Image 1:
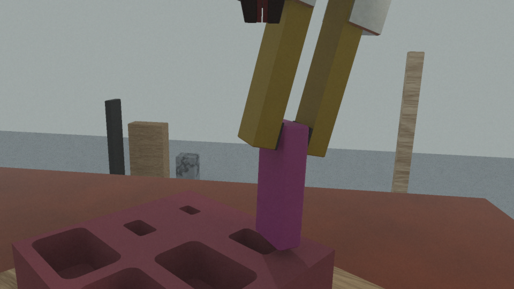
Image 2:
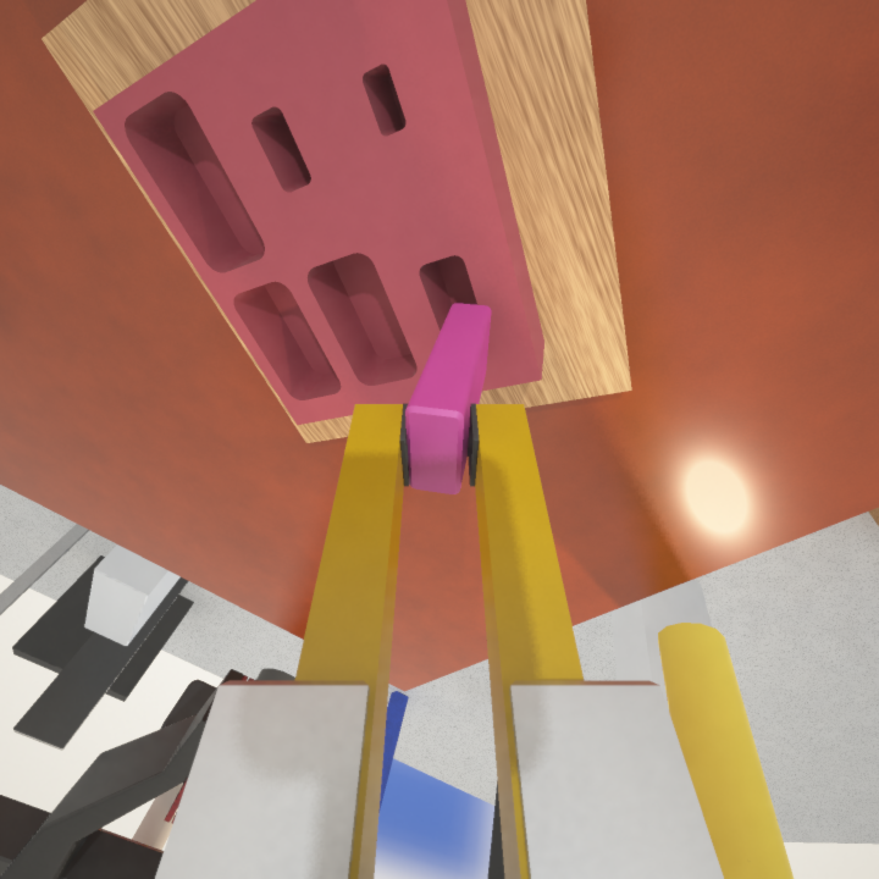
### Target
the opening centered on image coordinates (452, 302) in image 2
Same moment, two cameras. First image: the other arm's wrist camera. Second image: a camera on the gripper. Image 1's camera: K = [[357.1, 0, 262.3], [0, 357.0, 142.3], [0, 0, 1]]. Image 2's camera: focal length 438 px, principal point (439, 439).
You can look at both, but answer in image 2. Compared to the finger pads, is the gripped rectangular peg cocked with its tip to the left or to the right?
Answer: Right
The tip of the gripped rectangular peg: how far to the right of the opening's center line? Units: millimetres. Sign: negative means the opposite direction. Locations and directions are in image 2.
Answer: +11.4
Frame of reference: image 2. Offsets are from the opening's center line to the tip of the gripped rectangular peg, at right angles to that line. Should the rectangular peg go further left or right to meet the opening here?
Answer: left
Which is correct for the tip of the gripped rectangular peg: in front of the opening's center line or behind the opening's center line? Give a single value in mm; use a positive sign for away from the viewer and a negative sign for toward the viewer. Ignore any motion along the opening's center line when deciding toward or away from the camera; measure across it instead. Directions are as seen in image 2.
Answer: +8.8
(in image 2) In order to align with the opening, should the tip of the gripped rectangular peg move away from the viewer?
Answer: No
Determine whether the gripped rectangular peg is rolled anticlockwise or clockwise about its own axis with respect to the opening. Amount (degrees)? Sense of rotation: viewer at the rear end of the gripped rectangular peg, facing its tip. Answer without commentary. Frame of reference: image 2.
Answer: 21° clockwise
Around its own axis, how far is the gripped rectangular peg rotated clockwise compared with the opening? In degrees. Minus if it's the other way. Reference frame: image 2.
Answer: +21
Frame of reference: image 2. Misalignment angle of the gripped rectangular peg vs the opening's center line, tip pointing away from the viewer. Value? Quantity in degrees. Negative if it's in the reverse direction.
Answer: +1
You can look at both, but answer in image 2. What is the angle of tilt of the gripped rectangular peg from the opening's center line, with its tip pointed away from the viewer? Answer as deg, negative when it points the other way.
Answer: +1
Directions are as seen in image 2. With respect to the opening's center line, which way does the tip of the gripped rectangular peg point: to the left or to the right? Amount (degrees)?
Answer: 1° left
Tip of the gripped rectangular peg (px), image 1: (276, 238)
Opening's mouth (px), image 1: (255, 240)
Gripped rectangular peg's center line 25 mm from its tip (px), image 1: (279, 197)
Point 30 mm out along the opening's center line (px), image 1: (256, 193)
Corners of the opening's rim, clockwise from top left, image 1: (226, 236), (246, 227), (285, 244), (265, 256)
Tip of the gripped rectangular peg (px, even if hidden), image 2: (469, 340)
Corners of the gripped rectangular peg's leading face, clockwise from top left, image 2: (454, 304), (488, 307), (483, 372), (452, 369)
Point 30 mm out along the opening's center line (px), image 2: (434, 338)
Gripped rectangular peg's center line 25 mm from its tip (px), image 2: (459, 373)
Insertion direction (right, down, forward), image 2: [0.22, -0.62, 0.75]
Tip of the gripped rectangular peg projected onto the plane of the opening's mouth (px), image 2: (471, 334)
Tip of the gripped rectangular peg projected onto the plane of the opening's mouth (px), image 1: (276, 246)
